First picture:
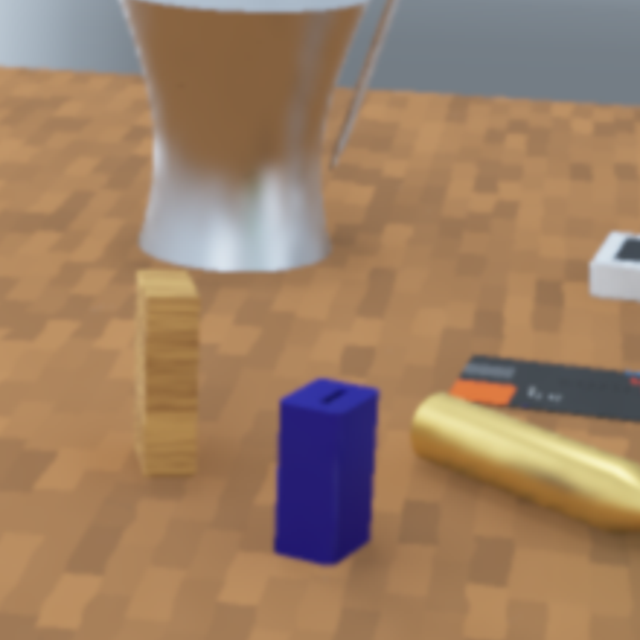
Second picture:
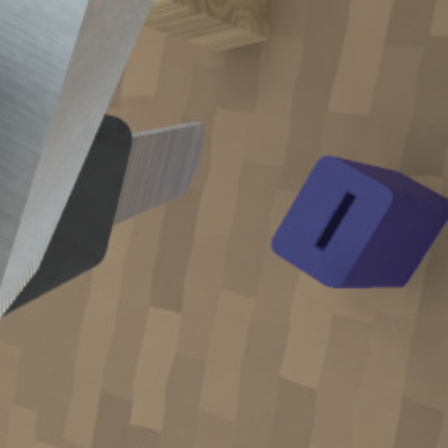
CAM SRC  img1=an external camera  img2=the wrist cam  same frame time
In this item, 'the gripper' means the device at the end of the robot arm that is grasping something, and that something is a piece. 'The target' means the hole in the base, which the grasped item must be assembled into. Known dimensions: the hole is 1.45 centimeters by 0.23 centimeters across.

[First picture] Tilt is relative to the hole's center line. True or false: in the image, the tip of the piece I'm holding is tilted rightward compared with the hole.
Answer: False

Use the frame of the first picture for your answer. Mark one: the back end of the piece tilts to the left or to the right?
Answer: right

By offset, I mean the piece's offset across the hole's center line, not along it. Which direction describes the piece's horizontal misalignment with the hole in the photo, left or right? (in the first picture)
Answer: Left

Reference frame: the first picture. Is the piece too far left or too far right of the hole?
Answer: left

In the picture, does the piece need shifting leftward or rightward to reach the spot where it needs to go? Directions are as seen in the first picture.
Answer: It needs shifting rightward.

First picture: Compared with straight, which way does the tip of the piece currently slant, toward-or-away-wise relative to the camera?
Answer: Away from the camera

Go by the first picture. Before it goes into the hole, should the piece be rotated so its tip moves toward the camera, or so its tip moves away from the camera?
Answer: It should be rotated so its tip moves toward the camera.

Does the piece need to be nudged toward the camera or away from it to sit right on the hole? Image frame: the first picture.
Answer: Toward it

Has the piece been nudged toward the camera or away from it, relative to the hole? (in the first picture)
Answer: Away from it

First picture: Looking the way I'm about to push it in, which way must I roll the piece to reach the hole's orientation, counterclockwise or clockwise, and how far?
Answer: Clockwise, 14°.

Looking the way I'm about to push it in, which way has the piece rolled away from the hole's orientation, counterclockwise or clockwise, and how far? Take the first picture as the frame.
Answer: Counterclockwise, 14°.

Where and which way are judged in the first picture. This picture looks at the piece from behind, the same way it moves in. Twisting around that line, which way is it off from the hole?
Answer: Counterclockwise.
